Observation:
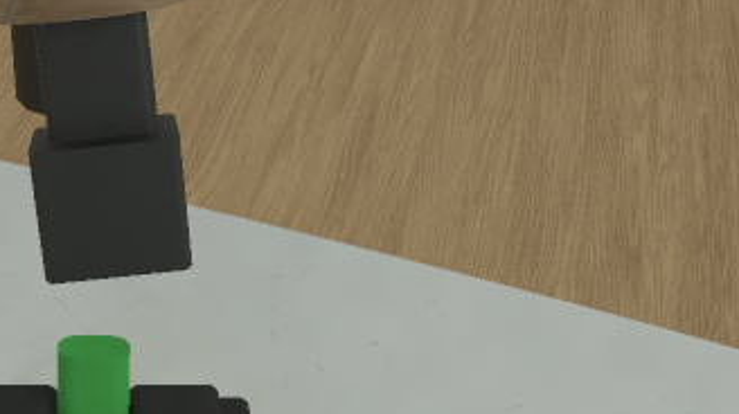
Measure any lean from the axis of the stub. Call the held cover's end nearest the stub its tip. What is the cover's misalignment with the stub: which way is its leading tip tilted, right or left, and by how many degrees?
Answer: Right, 7 degrees
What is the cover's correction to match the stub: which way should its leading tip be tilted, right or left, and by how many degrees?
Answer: Left, 7 degrees
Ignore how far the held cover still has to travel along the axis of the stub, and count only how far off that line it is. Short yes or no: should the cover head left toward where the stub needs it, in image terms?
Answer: Yes
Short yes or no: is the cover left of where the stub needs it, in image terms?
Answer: No
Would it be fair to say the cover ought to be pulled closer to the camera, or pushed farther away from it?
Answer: pushed
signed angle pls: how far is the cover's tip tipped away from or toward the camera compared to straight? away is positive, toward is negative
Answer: -8°
